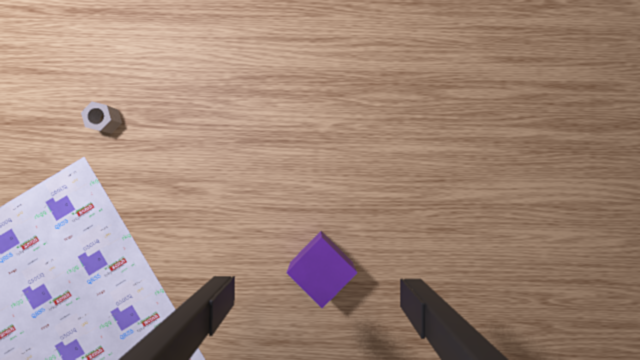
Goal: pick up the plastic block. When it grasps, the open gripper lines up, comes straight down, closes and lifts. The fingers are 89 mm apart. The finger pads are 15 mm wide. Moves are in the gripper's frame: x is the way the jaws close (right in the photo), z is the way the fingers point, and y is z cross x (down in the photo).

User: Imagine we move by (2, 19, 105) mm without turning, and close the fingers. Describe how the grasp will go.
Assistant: It's held firmly, and lifts cleanly.

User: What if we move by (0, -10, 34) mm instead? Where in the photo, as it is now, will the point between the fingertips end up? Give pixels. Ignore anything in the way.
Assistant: (318, 254)

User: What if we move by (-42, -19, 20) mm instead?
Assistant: (250, 245)
